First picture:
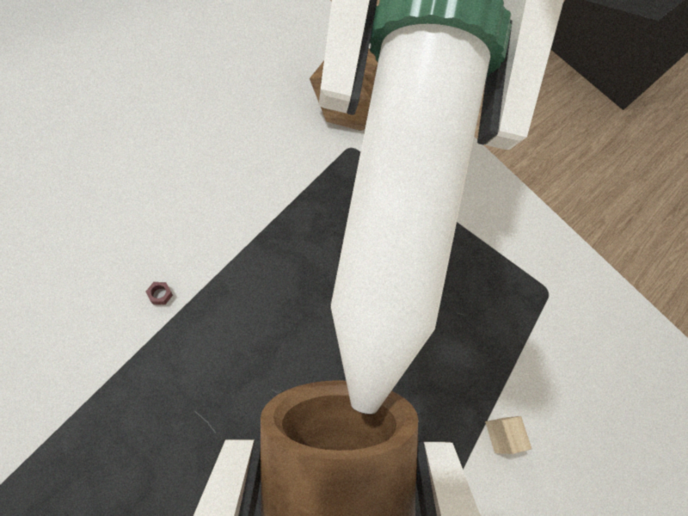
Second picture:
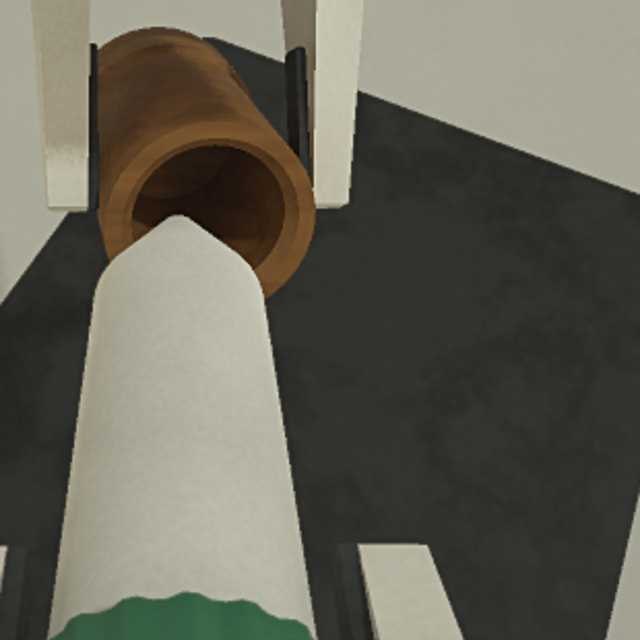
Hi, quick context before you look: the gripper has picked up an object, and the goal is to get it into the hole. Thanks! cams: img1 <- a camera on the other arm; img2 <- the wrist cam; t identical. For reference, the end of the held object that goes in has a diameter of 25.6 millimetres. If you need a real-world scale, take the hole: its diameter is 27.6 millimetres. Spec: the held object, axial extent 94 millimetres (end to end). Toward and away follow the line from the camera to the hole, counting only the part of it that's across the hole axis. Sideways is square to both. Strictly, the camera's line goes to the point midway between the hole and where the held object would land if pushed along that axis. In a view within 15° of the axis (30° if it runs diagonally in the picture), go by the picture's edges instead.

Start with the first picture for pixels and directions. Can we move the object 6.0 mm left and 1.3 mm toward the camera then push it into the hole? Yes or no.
No. Tilt the object's rear end 10° left and 4° toward the camera, pivoting on its tip. Then make that move, and slide it straight in.
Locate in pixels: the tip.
[364, 407]
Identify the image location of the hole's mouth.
[339, 412]
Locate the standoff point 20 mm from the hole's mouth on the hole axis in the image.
[340, 332]
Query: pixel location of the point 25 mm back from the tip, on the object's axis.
[383, 308]
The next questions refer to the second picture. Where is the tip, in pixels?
[178, 231]
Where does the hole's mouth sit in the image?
[211, 223]
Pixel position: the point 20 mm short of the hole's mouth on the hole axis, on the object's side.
[240, 279]
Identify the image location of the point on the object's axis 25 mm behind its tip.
[178, 316]
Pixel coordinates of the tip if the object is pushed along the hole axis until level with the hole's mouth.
[177, 229]
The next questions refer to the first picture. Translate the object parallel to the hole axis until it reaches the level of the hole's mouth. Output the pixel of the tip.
[364, 410]
